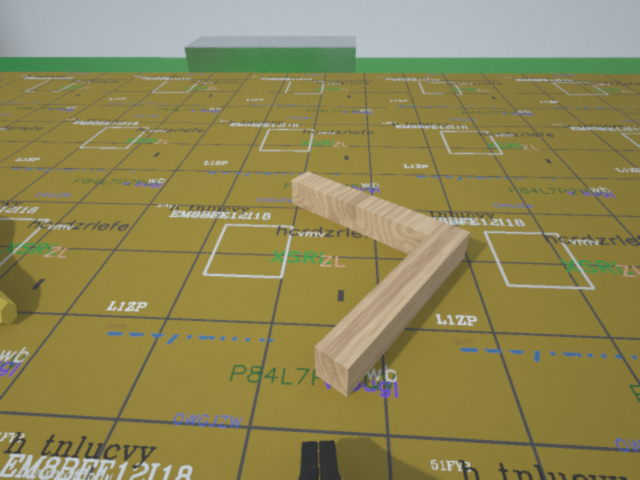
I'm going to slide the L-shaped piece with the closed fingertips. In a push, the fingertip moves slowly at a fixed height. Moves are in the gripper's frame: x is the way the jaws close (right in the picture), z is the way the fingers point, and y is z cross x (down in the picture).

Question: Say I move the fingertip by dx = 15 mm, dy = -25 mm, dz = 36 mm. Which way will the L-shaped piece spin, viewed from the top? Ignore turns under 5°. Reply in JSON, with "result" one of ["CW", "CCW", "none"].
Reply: {"result": "none"}
